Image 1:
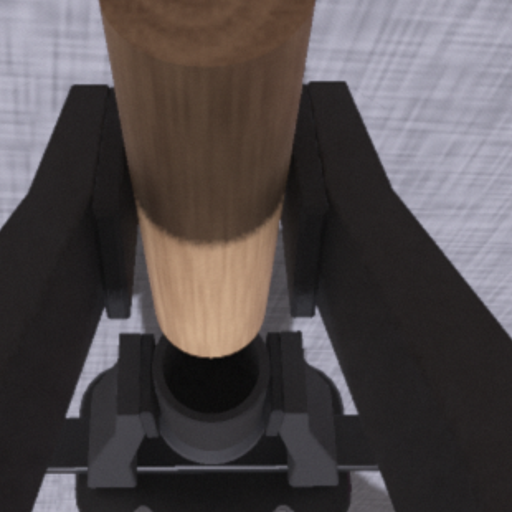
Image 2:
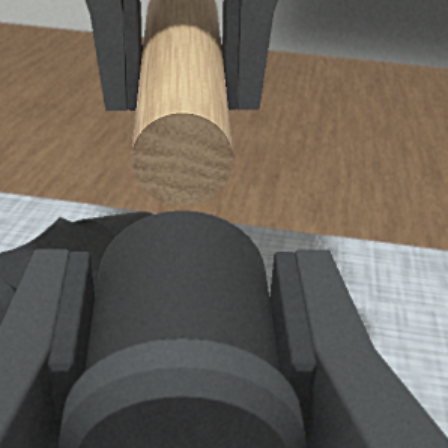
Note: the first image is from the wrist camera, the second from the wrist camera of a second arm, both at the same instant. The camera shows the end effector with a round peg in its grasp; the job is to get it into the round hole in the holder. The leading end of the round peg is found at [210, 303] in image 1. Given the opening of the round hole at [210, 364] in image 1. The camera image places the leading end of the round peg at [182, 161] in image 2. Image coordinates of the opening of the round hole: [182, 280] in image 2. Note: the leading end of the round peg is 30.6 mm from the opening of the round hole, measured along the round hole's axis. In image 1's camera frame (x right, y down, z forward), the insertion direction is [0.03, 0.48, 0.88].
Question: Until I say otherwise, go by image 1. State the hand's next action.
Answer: It's lined up and straight, so slide it straight in.
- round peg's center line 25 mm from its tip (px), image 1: [209, 226]
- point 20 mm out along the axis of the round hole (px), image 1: [210, 327]
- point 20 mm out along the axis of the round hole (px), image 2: [182, 197]
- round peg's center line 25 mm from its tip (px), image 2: [182, 94]
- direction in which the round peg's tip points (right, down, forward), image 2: [0.00, 0.68, -0.74]
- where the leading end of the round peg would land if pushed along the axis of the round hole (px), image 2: [182, 280]
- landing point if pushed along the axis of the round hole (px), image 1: [210, 364]
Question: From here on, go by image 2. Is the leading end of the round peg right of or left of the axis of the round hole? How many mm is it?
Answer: 0 mm
